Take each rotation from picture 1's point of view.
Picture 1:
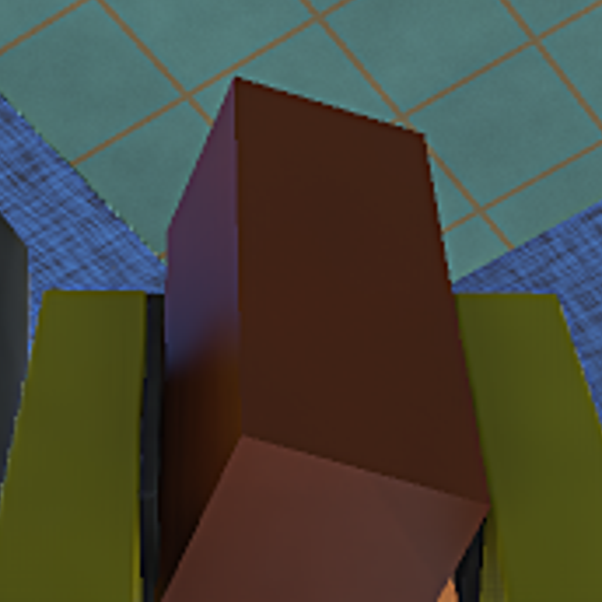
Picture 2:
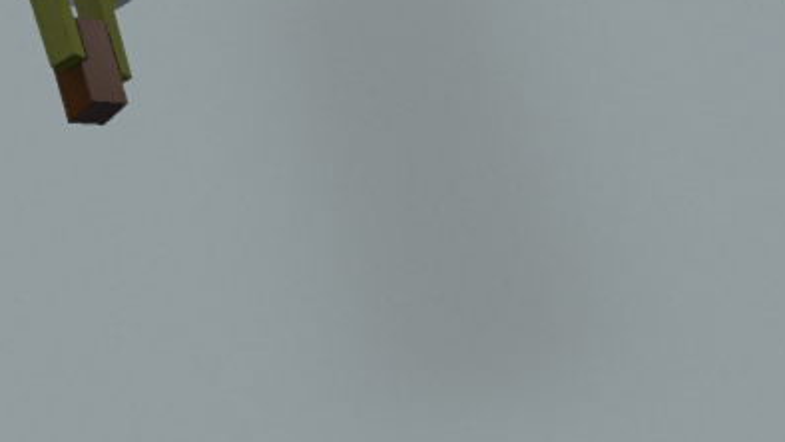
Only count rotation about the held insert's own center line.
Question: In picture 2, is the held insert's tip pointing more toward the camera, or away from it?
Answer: Toward
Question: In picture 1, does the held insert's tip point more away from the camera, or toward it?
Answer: Away
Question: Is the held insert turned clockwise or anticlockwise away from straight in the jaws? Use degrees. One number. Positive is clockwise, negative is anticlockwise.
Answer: +19.8
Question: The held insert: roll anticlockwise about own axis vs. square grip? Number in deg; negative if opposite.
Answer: -19.8
